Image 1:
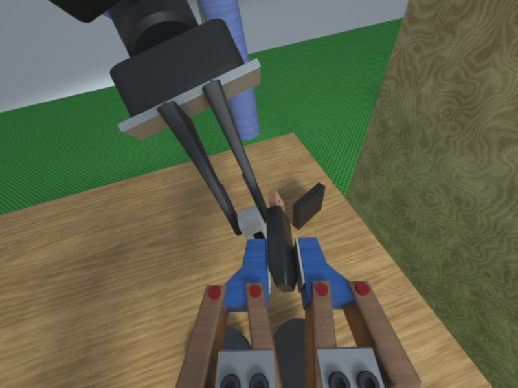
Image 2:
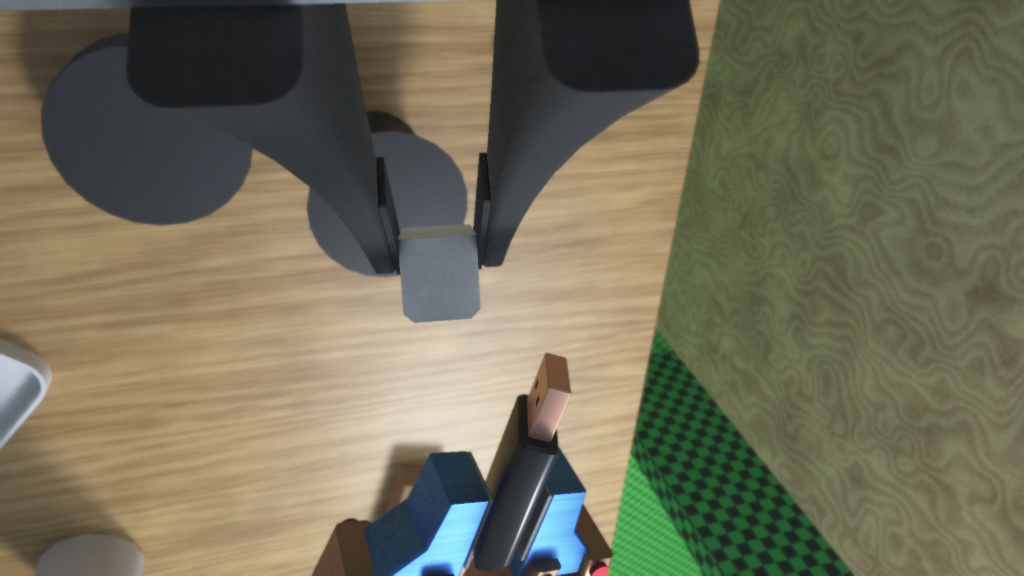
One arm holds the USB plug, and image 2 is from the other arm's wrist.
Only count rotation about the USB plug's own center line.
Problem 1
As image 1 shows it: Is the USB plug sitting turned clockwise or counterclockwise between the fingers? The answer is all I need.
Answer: Counterclockwise
